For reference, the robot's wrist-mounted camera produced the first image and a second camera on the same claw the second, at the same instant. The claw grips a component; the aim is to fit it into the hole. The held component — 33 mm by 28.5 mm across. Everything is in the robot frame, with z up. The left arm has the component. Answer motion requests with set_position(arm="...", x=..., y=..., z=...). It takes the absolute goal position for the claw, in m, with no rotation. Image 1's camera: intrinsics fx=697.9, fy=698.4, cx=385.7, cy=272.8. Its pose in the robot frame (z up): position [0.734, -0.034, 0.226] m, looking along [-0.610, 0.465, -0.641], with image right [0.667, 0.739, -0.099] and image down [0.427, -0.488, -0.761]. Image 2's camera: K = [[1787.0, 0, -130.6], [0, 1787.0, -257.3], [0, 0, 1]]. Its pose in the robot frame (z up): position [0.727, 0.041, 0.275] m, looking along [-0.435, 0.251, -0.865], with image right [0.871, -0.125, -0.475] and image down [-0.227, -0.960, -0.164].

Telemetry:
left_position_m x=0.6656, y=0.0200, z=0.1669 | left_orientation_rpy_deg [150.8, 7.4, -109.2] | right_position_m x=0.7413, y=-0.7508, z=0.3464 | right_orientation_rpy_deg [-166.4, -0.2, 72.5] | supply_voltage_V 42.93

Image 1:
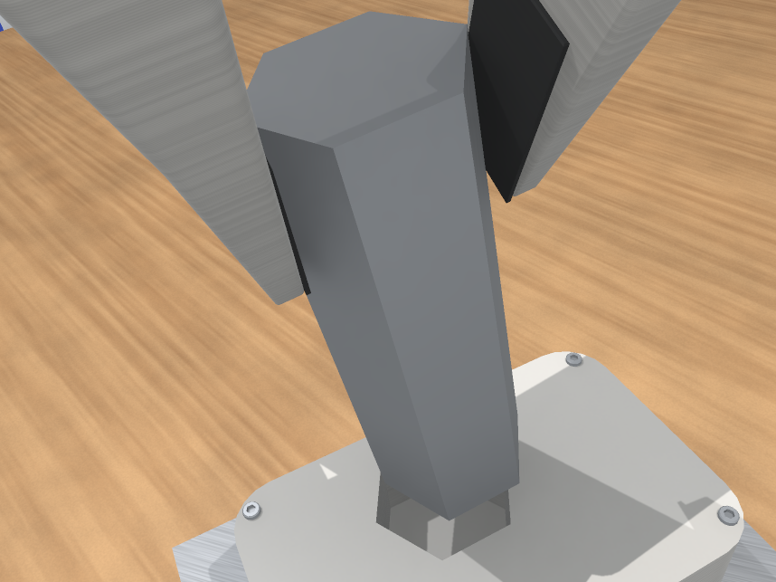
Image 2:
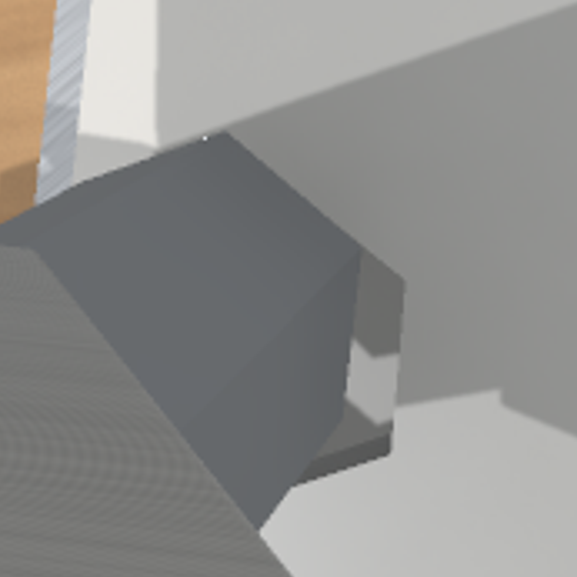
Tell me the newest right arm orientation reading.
[-166.4, -0.2, 72.5]
